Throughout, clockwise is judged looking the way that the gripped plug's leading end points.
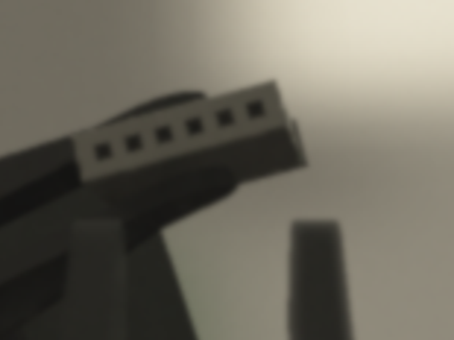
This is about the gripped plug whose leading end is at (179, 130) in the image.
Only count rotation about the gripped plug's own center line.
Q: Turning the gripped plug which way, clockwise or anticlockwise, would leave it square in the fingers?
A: clockwise
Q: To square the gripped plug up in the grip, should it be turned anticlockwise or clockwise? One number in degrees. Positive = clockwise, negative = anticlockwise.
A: 4
